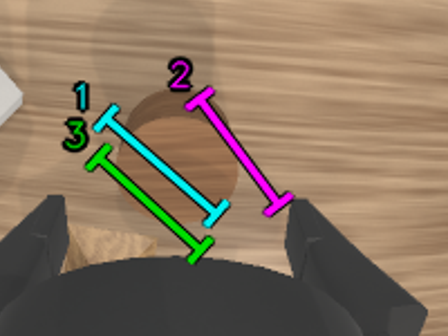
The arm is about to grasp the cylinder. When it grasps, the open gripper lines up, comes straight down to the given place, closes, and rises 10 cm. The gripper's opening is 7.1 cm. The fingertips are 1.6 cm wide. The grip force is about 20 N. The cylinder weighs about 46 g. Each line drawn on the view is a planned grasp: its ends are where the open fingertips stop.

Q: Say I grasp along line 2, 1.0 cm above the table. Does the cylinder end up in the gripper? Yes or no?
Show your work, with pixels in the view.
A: Open fingertips: (199, 99) and (278, 204)
Way in: a finger hits the cylinder at (176, 121).
Answer: No
